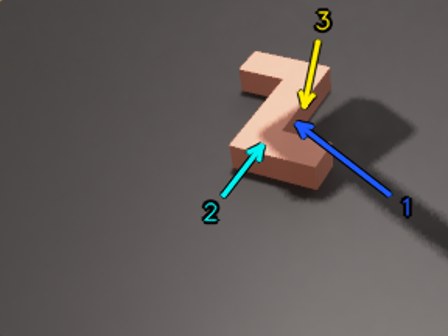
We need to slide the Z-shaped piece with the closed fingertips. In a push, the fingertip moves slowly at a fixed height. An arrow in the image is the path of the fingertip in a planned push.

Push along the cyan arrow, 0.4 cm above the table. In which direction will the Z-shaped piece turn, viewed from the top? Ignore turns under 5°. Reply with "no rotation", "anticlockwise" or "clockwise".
no rotation
